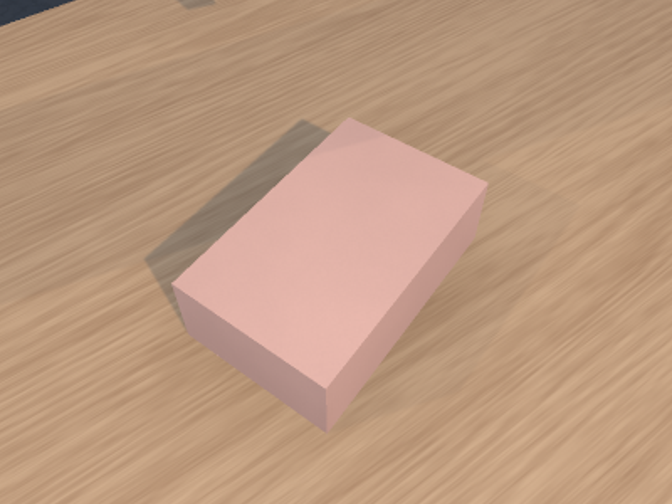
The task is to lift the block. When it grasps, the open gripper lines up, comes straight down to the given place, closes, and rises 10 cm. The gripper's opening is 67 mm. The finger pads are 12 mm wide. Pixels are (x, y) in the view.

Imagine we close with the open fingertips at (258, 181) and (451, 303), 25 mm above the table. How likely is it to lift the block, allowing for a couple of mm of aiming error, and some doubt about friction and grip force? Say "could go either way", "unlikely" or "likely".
could go either way
